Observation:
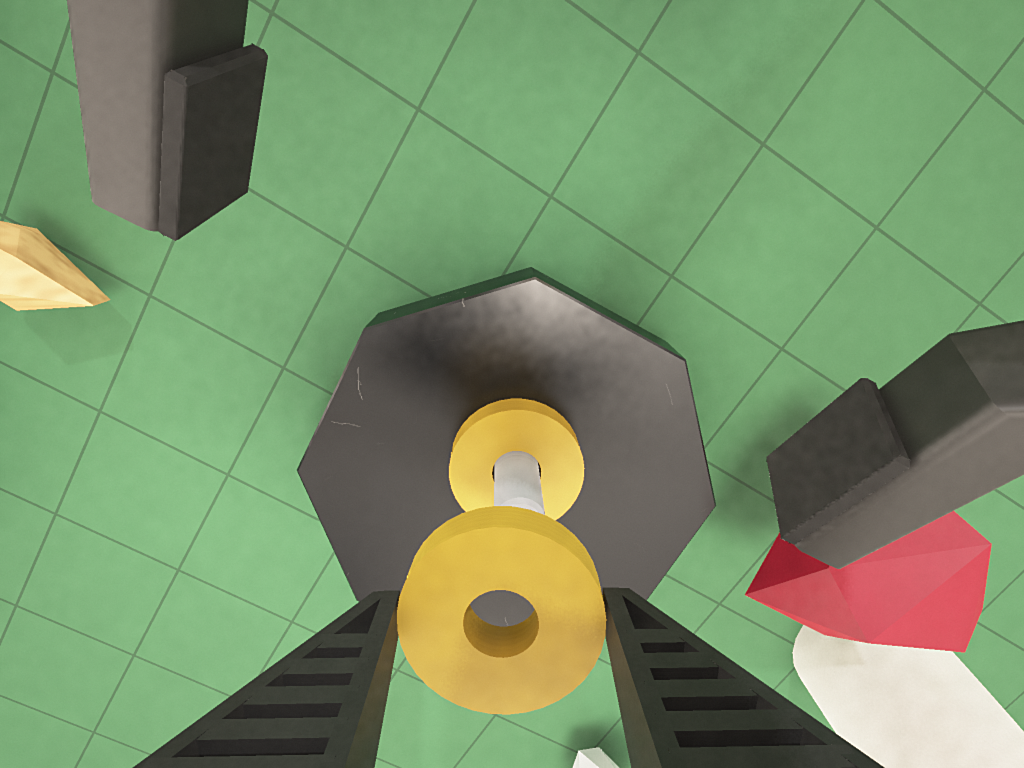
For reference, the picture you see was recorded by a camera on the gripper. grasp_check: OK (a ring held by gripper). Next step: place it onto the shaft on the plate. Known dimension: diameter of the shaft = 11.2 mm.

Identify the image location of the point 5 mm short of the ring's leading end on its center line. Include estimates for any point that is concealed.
(501, 611)
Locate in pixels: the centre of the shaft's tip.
(519, 523)
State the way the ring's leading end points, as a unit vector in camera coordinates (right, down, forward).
[0.03, -0.21, 0.98]
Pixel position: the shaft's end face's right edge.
(541, 522)
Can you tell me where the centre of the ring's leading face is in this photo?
(503, 595)
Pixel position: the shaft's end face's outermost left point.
(498, 523)
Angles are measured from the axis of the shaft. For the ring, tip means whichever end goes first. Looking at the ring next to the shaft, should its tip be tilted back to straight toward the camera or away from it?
Its tip should be tilted back toward the camera.
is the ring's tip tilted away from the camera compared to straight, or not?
yes
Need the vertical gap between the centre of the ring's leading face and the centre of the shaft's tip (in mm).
23.6 mm
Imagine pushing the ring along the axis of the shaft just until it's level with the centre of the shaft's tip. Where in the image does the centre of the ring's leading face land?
(502, 523)
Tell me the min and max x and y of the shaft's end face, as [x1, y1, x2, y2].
[498, 503, 541, 541]
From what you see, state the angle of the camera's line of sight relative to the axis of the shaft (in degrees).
32°
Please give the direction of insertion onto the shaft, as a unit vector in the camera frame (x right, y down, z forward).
[-0.02, -0.32, 0.95]
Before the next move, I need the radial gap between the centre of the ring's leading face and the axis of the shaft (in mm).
3.8 mm
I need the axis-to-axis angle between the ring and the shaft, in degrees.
7°
